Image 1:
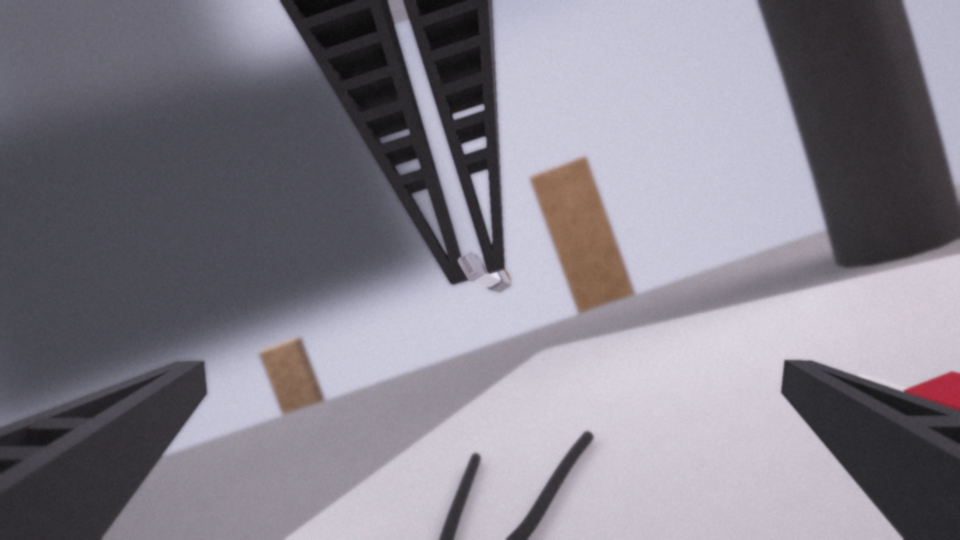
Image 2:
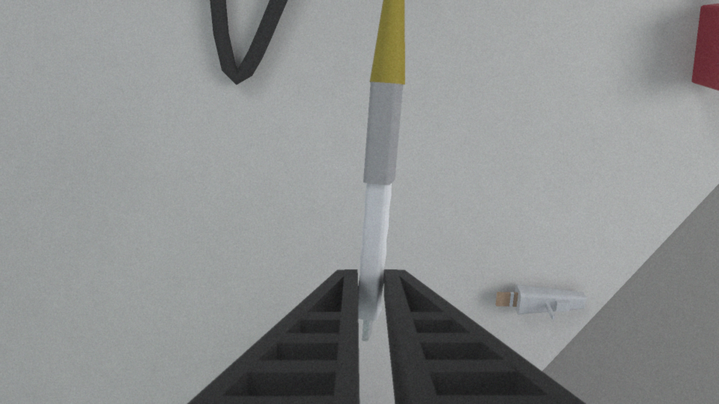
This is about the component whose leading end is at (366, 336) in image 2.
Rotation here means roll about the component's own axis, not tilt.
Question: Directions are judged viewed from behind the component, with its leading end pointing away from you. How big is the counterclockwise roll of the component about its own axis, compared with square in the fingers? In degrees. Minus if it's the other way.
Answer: -13
